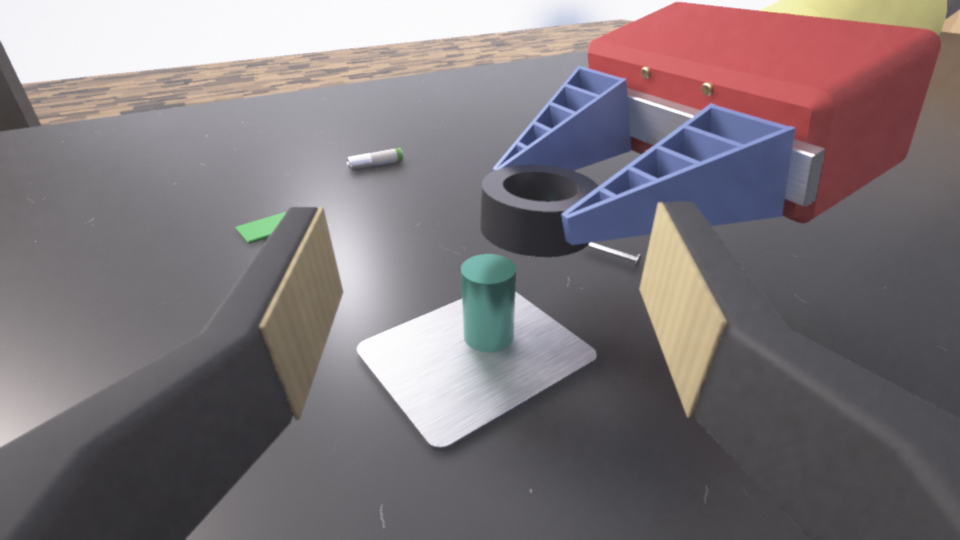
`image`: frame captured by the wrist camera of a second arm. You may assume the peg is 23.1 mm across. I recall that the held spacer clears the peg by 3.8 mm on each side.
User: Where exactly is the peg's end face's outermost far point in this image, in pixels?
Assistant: [489, 254]
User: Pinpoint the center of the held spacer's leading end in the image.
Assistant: [536, 229]
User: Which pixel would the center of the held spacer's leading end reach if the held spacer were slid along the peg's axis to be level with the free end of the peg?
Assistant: [535, 254]
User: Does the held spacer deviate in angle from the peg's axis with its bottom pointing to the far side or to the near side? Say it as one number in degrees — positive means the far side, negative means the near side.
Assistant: -1
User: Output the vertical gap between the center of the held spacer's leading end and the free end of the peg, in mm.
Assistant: 12.5
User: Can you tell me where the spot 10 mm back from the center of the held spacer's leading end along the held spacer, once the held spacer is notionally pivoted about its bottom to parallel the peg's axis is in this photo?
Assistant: [537, 207]
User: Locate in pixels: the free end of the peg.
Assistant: [488, 268]
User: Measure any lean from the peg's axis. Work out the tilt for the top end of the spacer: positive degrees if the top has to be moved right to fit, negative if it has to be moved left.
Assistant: -2°
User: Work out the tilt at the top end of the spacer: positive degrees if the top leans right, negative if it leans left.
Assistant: +2°
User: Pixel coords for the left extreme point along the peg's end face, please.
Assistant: [460, 267]
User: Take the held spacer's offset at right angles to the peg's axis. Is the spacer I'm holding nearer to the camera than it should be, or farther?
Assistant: It's farther than it should be.
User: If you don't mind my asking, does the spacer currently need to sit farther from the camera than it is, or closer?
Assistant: closer
